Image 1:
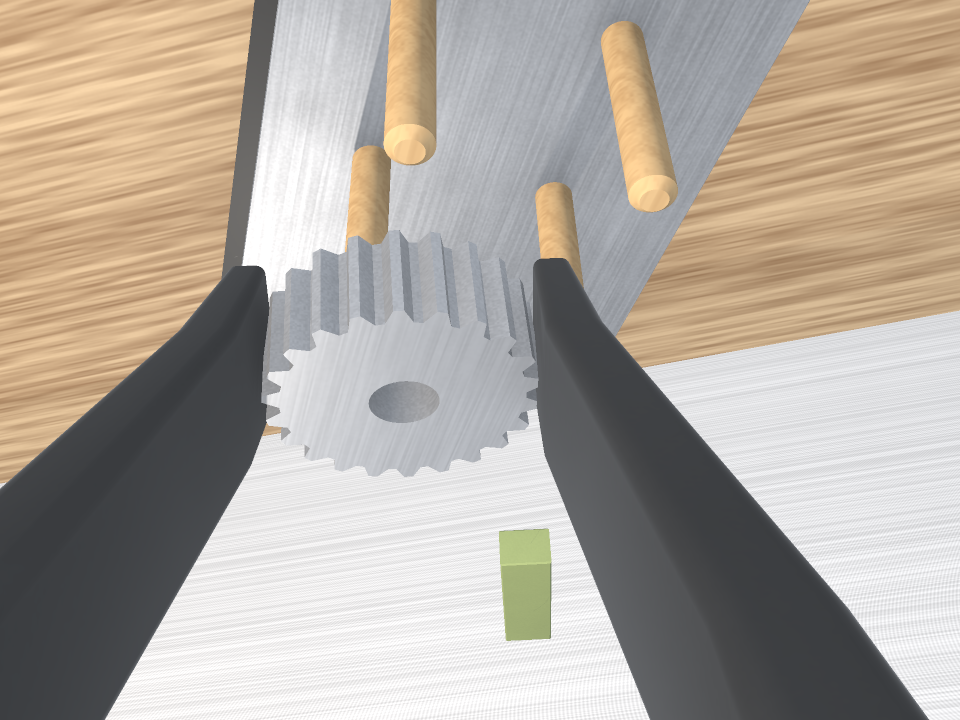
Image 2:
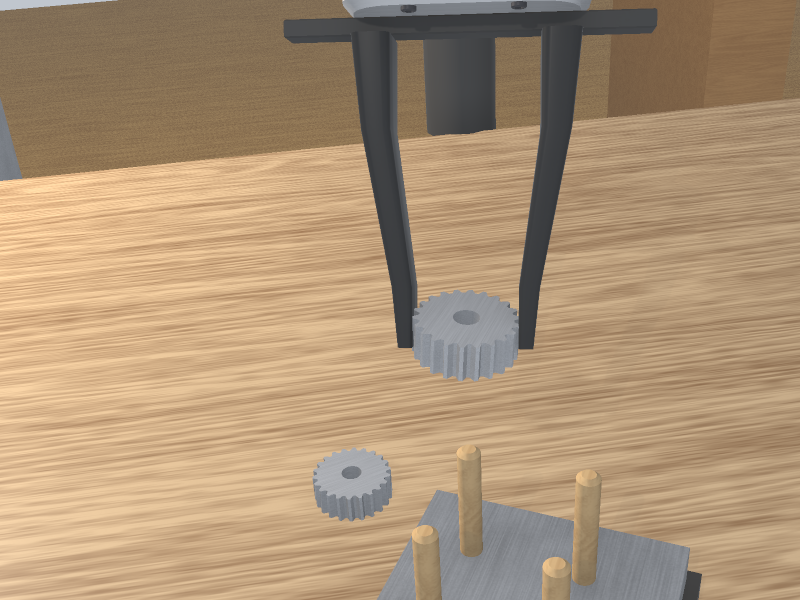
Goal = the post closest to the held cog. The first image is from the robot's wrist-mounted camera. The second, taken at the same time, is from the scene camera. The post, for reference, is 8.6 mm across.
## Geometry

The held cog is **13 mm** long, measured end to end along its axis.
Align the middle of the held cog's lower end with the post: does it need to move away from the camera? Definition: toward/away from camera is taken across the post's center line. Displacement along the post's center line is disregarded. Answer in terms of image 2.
no
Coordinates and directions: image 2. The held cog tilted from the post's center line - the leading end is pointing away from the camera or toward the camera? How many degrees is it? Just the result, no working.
away, 1°
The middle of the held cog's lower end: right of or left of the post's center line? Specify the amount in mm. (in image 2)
left, 0.3 mm
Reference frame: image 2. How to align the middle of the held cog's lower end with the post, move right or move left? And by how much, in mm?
right, 0.3 mm
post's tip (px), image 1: [409, 151]
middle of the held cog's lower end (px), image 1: [399, 324]
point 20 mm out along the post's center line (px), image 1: [407, 237]
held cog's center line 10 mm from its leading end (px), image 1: [403, 383]
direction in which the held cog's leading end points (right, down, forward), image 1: [-0.10, -0.78, 0.62]
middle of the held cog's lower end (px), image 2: [464, 349]
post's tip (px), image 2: [468, 449]
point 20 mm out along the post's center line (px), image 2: [467, 403]
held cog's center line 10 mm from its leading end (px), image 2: [466, 325]
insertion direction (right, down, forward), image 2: [0.06, 0.86, 0.50]
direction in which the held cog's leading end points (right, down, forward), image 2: [-0.01, 0.85, 0.52]
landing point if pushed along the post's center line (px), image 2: [467, 443]
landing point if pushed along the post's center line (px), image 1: [405, 137]
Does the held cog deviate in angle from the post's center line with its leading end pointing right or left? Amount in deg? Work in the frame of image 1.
left, 4°
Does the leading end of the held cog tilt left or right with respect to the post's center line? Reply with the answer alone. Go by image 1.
left
